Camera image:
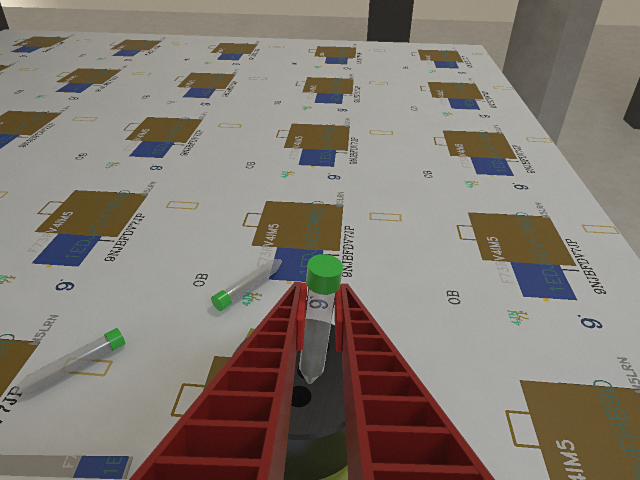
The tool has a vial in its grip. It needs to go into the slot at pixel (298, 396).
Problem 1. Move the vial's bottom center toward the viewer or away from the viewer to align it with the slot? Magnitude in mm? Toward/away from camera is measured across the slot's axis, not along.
12.8 mm away

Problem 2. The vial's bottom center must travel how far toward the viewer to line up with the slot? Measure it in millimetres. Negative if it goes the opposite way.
-12.8

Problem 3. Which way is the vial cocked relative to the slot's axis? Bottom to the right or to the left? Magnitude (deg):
5° left

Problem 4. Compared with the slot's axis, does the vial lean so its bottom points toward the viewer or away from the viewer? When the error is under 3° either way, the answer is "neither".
neither

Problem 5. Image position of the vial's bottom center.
(309, 381)

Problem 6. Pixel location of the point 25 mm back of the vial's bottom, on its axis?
(315, 341)

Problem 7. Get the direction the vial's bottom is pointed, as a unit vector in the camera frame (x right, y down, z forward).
[-0.09, 0.81, 0.58]

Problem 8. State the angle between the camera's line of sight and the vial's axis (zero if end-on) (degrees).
37

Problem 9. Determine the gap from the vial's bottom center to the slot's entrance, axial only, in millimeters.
27.8

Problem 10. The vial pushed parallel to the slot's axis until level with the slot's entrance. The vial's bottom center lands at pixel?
(309, 419)
